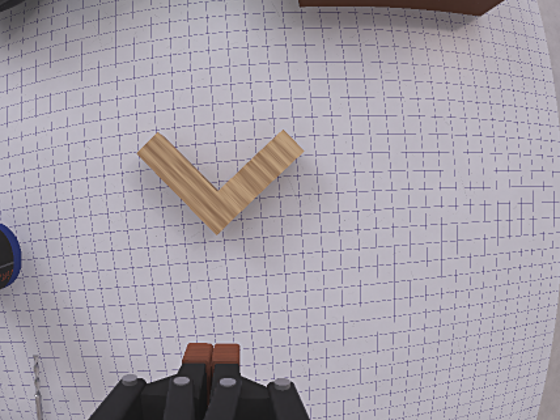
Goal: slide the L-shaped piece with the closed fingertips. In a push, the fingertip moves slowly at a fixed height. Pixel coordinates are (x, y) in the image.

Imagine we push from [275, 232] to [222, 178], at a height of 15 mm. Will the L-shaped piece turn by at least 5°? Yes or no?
No
